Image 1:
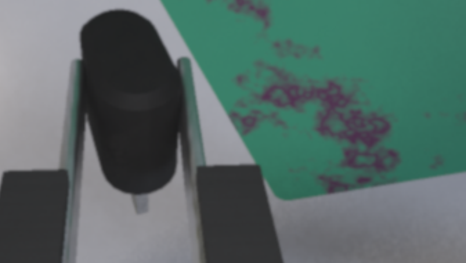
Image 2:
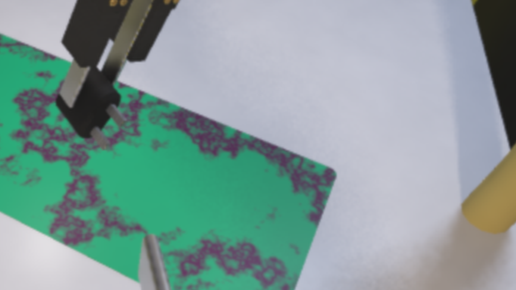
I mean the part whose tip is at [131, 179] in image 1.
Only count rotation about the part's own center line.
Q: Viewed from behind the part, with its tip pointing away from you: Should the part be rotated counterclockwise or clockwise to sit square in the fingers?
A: clockwise
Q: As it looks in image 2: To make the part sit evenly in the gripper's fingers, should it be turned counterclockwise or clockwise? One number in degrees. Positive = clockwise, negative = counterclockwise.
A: -15
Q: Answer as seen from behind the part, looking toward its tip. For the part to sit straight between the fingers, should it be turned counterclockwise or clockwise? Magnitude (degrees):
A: 15° clockwise
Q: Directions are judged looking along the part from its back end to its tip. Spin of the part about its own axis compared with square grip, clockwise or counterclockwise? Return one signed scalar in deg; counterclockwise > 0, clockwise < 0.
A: 15
